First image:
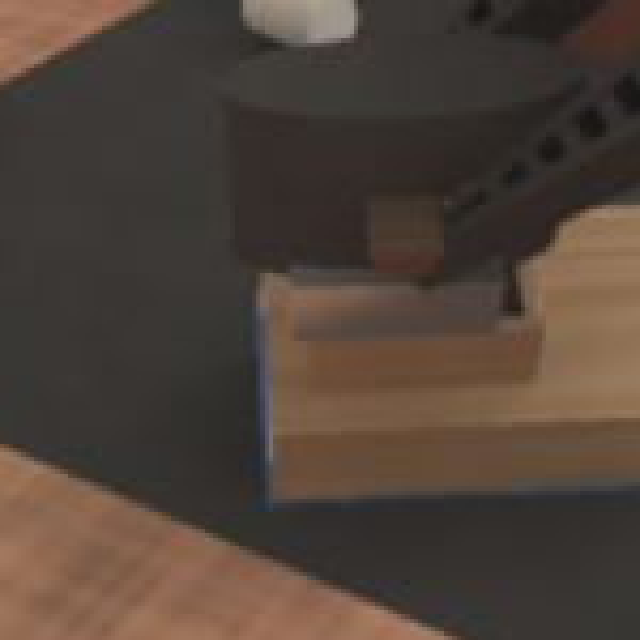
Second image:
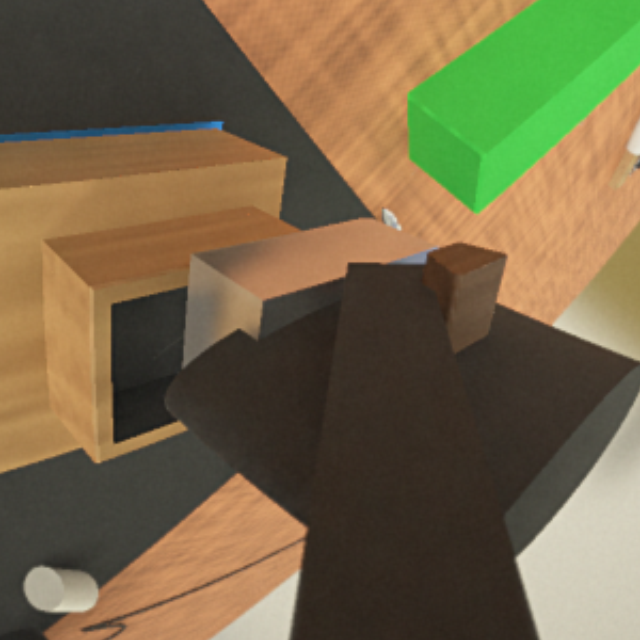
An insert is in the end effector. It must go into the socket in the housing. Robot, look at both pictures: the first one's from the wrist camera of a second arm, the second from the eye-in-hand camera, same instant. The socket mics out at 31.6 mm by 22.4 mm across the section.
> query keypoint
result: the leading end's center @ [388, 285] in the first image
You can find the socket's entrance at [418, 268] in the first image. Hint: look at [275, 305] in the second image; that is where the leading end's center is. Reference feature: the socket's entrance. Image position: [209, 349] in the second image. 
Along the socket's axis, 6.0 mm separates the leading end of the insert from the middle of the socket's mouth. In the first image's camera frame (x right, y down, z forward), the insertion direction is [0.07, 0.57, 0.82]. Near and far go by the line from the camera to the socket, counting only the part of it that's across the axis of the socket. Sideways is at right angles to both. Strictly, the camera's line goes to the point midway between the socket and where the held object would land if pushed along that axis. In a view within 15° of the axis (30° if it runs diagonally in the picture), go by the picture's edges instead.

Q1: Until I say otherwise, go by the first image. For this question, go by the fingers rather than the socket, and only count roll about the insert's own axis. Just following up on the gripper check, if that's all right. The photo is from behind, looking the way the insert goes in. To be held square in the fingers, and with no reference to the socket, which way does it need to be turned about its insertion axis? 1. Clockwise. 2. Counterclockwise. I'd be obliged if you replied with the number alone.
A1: 2
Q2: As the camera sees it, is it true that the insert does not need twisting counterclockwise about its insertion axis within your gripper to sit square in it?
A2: No
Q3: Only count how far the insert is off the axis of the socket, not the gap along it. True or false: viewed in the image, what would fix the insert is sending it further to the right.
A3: True
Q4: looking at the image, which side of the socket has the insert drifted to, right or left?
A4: left
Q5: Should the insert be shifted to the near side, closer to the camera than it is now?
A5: No
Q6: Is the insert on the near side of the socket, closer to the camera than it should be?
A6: Yes
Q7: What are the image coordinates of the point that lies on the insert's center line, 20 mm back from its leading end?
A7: [394, 198]
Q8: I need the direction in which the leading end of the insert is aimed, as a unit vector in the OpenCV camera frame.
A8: [0.07, 0.57, 0.82]
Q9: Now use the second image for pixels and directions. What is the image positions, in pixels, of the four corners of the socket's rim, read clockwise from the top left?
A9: [110, 303], [299, 256], [283, 379], [113, 444]
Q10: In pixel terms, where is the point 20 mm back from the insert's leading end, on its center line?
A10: [390, 373]
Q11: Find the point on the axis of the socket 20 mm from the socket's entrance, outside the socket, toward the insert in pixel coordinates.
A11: [309, 422]
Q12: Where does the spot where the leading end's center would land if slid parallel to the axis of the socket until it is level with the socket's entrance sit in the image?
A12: [246, 287]
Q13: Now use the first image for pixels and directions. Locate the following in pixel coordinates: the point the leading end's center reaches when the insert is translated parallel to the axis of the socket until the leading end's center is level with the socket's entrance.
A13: [386, 310]
